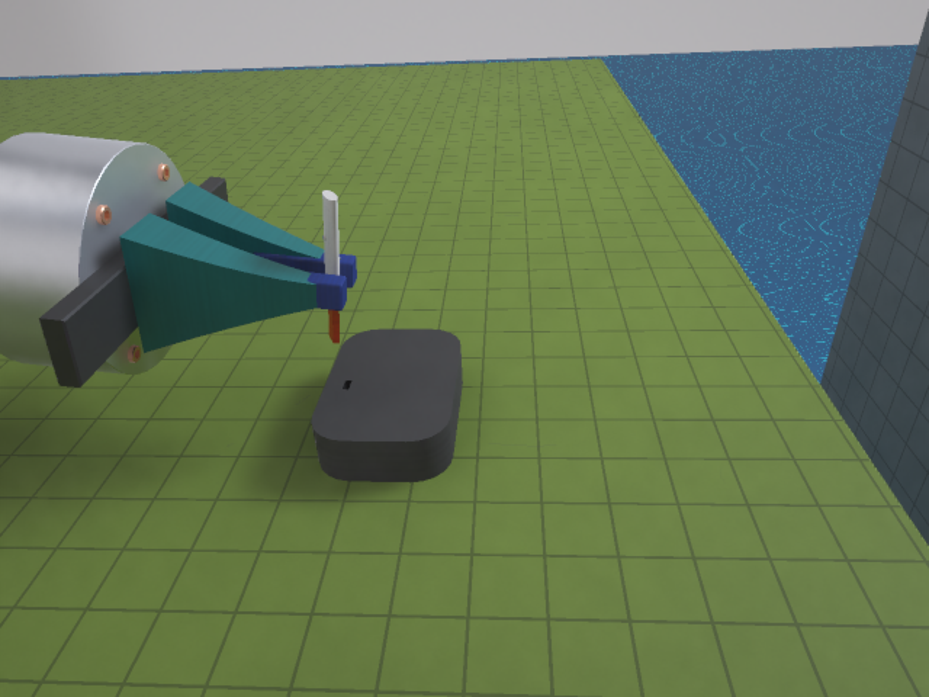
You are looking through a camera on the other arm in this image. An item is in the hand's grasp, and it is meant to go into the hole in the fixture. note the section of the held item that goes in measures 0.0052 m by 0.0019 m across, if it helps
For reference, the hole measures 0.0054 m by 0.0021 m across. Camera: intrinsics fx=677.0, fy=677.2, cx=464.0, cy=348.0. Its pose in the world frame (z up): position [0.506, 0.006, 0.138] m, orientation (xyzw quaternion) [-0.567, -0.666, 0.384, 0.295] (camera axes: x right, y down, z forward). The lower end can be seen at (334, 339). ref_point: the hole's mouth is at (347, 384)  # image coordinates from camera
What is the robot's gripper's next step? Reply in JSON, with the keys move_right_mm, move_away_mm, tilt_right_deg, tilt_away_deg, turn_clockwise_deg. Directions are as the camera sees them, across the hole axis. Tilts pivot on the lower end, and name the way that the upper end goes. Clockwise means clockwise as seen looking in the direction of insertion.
{"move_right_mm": 1.6, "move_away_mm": -0.7, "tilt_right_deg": -7, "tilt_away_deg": 2, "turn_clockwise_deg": 31}

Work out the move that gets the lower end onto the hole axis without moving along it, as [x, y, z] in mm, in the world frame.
[0.0, 1.7, 0.0]

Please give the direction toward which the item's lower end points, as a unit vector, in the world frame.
[0.01, -0.12, -0.99]

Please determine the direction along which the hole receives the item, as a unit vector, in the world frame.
[0.00, 0.00, -1.00]

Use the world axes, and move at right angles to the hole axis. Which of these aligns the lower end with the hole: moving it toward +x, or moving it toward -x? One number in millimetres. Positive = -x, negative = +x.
0.0
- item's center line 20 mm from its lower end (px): (332, 280)
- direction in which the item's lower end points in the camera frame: [-0.08, 0.84, 0.54]
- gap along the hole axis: 16.7 mm
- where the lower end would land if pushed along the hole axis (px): (341, 384)
